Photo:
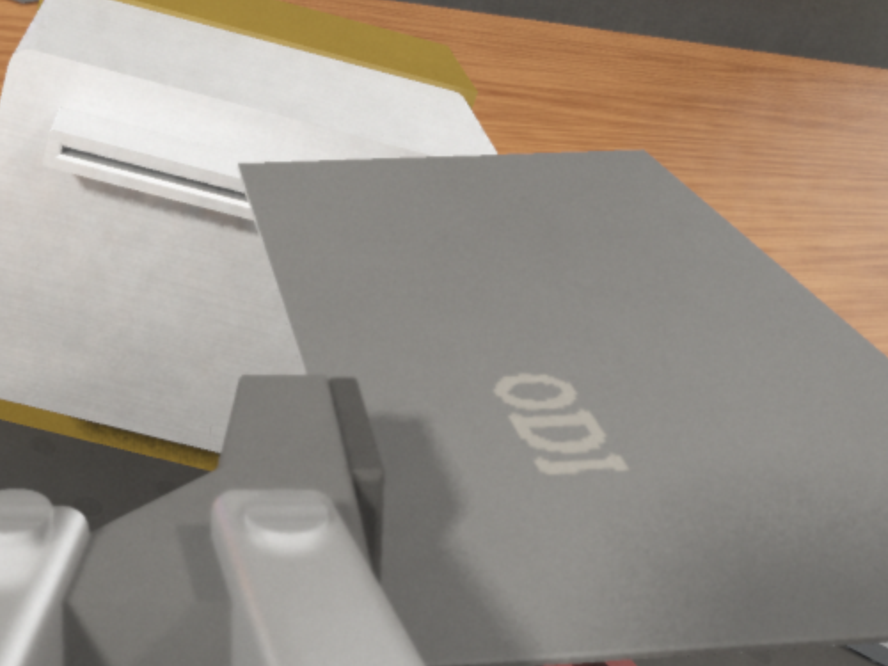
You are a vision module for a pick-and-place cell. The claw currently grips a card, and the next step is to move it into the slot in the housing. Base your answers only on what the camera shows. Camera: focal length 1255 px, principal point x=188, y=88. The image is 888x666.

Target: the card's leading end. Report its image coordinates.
x=442, y=158
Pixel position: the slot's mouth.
x=254, y=201
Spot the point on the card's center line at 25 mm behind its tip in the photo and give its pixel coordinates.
x=504, y=242
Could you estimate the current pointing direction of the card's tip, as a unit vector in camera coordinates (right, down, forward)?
[-0.09, -0.32, 0.94]
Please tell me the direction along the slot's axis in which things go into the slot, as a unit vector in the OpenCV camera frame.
[0.02, -0.30, 0.95]
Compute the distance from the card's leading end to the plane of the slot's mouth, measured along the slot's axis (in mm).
4.5
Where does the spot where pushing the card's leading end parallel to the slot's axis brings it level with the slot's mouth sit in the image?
x=436, y=146
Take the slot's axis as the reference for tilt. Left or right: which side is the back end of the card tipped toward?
Right
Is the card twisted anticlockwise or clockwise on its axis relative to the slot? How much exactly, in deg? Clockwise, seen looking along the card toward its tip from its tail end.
15 deg anticlockwise
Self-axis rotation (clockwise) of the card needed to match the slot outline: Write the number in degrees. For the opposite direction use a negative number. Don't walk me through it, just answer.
+15
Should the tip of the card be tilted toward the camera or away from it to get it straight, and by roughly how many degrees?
Away from the camera, 3°
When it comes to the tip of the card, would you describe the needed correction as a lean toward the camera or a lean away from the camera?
Away
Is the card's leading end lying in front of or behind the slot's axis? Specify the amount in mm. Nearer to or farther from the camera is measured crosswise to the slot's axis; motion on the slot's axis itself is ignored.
1.2 mm in front
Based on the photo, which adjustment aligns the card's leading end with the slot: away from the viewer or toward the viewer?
Away
